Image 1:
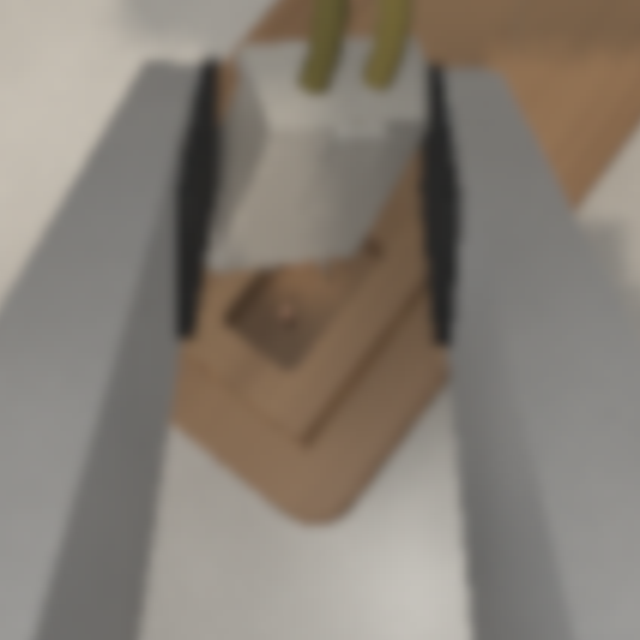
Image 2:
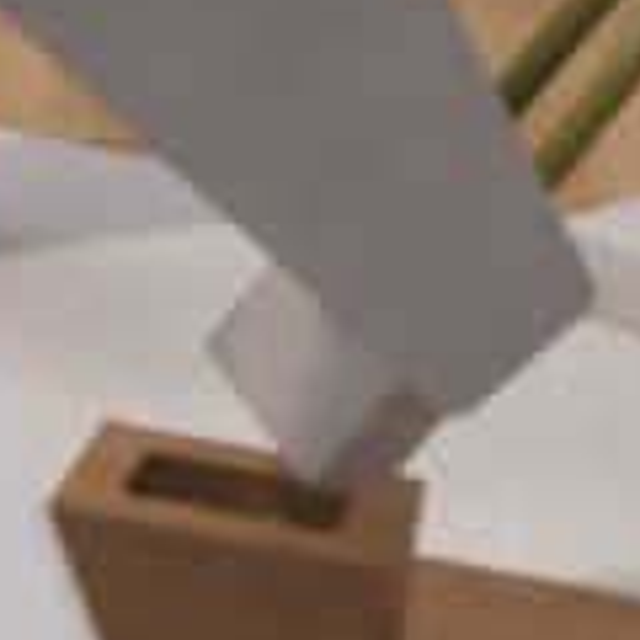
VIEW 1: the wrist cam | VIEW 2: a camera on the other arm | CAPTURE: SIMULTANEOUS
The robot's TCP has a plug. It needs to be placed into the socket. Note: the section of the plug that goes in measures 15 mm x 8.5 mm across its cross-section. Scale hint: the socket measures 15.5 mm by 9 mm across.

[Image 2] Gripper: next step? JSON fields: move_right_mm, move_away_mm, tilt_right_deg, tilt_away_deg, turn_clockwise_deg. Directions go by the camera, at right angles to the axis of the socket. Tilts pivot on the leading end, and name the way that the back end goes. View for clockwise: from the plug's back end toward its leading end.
{"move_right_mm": -2.9, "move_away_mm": -4.7, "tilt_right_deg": -28, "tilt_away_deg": 8, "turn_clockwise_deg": -36}
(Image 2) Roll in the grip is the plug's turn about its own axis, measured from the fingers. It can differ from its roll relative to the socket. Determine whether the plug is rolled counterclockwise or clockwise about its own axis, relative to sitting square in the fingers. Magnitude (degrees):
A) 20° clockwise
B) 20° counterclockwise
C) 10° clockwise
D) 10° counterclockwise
B
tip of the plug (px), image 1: (273, 227)
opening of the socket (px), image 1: (303, 285)
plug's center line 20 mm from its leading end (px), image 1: (335, 101)
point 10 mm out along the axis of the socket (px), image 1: (296, 263)
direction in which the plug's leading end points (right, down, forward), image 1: [-0.29, 0.61, 0.74]
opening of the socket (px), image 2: (239, 491)
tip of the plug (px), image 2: (289, 419)
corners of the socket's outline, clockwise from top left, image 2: (146, 449), (358, 489), (335, 535), (118, 493)
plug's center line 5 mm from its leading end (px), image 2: (330, 370)
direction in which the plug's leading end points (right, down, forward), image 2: [-0.50, 0.70, 0.52]
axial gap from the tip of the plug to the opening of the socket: 4.1 mm
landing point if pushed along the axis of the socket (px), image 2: (282, 472)
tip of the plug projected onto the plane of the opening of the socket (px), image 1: (276, 237)
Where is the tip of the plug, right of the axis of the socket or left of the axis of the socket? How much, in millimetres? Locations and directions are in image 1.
left, 2.7 mm
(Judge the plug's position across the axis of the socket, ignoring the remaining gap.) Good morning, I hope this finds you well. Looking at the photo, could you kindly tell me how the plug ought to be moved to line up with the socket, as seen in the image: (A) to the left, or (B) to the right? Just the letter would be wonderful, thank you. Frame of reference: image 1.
B
